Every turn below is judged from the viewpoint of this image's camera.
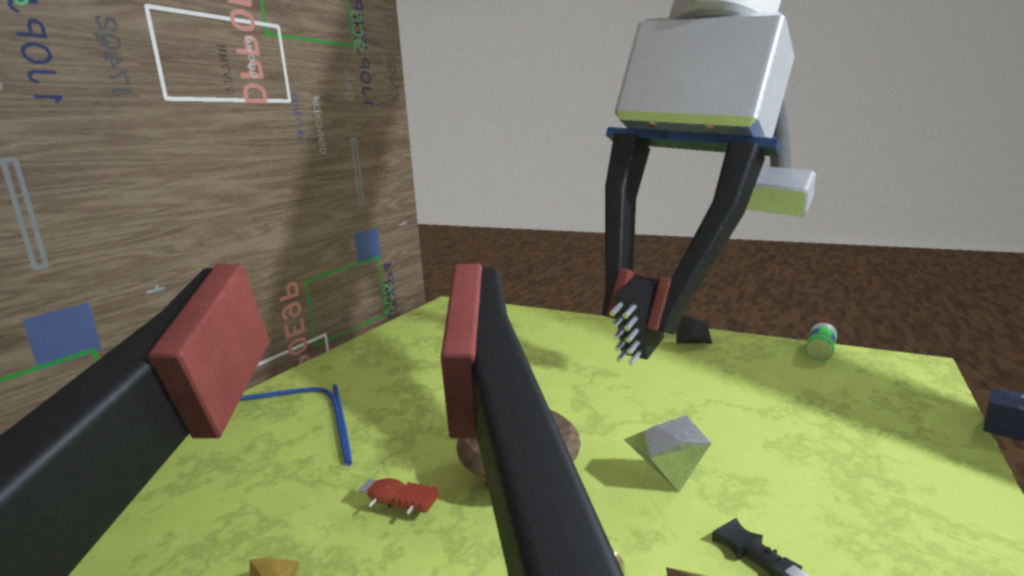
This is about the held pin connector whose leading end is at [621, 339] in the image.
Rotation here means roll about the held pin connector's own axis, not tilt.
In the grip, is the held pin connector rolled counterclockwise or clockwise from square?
counterclockwise
